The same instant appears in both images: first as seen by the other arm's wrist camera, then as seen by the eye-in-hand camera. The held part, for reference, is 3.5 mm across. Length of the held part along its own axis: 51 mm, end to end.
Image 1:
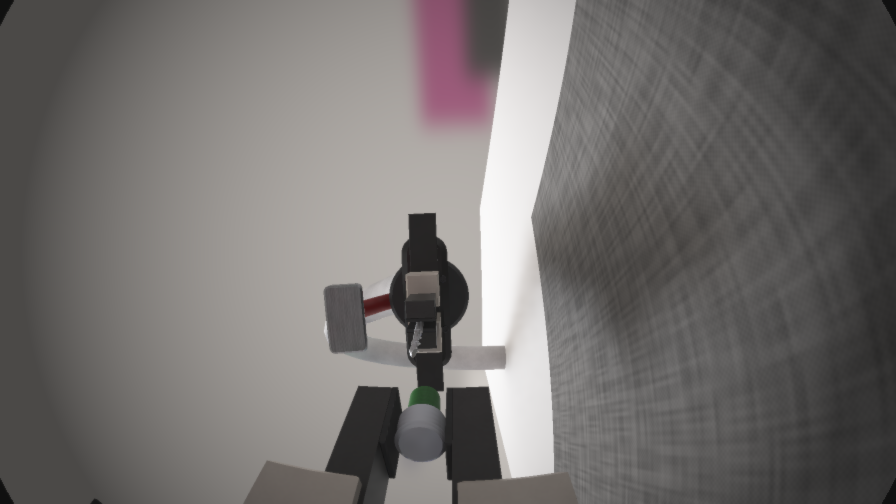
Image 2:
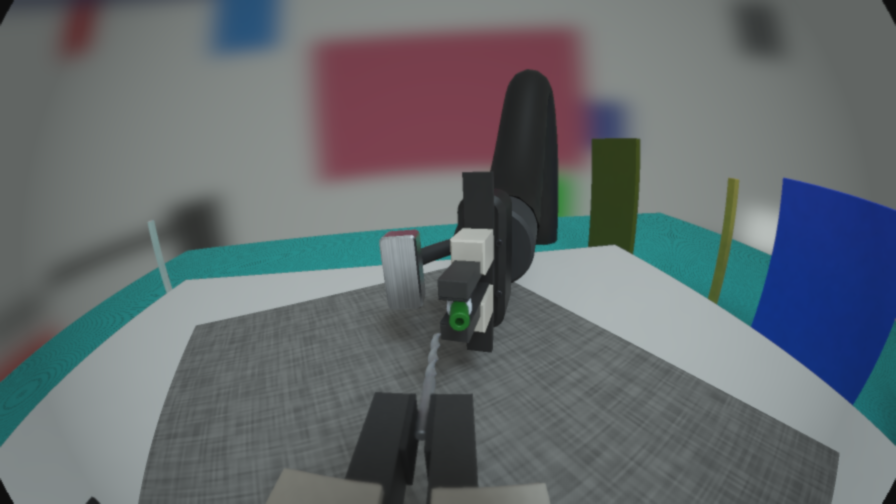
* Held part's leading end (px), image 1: [414, 353]
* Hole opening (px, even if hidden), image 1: [425, 398]
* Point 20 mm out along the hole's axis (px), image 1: [427, 374]
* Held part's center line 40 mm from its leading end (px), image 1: [419, 326]
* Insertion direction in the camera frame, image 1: [0.03, -0.02, -1.00]
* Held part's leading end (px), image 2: [436, 335]
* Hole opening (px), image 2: [459, 322]
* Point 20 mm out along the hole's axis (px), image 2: [459, 346]
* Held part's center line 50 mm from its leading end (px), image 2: [421, 433]
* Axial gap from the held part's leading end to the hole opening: 18.6 mm
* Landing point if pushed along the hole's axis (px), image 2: [439, 314]
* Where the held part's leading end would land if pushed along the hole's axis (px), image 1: [408, 372]
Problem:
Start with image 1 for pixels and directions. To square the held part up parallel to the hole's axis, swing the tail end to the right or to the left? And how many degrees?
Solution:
Right, 1°
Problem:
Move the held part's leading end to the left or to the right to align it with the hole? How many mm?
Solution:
Right, 5.8 mm
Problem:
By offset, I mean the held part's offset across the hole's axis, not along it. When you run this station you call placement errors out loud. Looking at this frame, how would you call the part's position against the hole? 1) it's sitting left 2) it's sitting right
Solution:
1
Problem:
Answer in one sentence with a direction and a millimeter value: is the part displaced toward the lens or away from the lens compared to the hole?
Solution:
It is displaced 7.3 mm toward the lens.
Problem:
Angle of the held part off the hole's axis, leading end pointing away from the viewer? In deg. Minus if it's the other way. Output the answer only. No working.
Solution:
0
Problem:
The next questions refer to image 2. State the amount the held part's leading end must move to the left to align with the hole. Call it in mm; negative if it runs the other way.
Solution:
-8.7
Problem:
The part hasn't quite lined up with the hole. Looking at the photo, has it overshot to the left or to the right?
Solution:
It has overshot to the left.
